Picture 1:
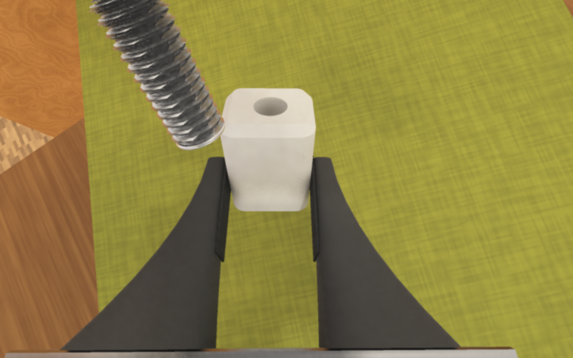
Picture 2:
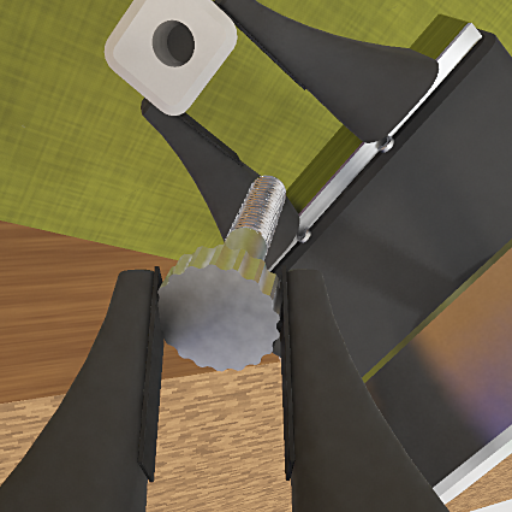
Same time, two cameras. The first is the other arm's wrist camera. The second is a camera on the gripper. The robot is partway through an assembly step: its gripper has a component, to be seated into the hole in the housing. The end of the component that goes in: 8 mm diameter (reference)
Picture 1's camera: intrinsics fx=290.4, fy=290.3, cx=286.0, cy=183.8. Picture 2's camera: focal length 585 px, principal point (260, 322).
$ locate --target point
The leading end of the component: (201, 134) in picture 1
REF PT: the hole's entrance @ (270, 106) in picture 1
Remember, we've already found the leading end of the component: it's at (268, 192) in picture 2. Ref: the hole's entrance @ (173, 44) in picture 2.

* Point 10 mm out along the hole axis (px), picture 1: (269, 70)
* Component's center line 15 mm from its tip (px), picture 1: (141, 27)
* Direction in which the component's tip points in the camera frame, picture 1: [0.25, 0.69, 0.68]
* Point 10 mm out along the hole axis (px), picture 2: (168, 44)
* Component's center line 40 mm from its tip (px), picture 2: (229, 289)
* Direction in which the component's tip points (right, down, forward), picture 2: [0.17, -0.57, 0.80]
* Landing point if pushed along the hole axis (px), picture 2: (265, 176)
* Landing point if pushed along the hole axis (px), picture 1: (219, 204)
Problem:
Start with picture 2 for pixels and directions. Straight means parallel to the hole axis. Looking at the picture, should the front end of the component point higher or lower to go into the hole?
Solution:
lower
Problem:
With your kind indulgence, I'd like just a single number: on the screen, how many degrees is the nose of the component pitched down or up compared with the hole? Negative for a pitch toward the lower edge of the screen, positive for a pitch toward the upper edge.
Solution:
+10°
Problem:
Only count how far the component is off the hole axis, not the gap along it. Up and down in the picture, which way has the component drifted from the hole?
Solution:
Down
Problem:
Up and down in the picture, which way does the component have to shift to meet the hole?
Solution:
Up
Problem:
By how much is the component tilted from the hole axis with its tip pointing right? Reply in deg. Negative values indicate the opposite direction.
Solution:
12
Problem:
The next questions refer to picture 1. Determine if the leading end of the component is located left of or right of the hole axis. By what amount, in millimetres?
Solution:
Left, 14 mm
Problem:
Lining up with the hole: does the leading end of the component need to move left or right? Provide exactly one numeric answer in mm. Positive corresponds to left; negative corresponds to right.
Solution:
-14
